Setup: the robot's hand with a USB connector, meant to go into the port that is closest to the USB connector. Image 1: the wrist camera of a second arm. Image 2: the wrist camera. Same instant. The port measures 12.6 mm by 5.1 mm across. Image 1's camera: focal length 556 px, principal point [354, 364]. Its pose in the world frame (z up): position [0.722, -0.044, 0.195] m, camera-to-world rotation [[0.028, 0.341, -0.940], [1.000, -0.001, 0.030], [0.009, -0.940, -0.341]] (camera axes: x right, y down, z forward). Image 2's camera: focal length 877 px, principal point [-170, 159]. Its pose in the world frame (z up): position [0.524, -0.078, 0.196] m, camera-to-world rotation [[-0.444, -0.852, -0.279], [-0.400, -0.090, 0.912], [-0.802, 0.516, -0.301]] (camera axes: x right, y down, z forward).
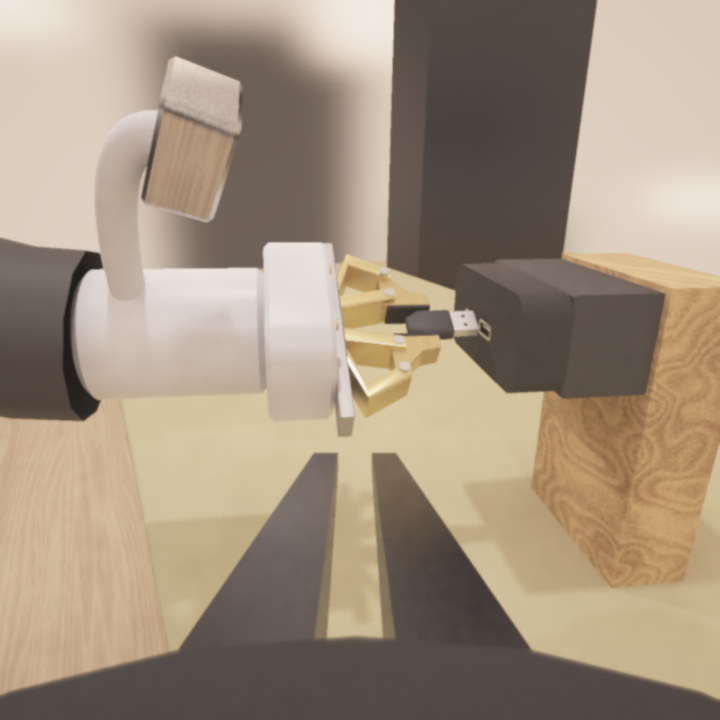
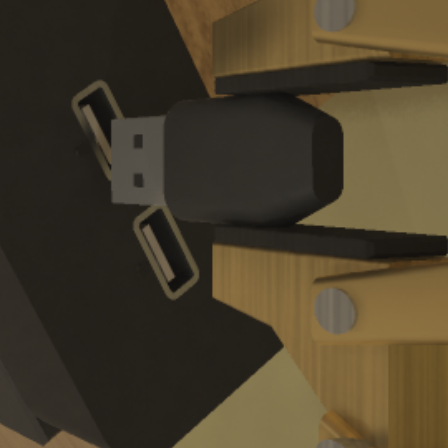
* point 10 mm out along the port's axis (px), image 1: [464, 330]
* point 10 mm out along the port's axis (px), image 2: [154, 128]

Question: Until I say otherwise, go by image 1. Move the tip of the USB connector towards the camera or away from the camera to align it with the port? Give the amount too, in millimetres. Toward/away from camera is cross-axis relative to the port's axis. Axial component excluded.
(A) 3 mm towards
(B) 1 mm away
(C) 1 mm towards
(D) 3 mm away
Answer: A
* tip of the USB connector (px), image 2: [122, 161]
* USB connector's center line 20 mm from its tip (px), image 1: [433, 325]
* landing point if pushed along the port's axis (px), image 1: [482, 322]
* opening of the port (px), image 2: [107, 131]
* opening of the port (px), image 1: [484, 329]
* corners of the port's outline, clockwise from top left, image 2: [76, 102], [101, 85], [137, 158], [113, 176]

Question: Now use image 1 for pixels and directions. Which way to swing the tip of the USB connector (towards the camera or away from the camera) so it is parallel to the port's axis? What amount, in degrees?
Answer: 1 degree away

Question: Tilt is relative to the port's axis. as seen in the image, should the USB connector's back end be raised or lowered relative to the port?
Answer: it should be raised.

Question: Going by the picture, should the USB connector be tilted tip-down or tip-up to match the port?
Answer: tip-down
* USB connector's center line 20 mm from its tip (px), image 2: [234, 160]
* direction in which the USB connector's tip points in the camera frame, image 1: [0.99, -0.06, 0.11]

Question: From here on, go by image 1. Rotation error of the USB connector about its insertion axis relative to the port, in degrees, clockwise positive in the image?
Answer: +31

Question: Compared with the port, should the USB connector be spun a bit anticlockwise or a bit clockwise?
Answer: anticlockwise
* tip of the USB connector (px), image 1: [475, 322]
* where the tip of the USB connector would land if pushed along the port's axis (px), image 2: [106, 161]
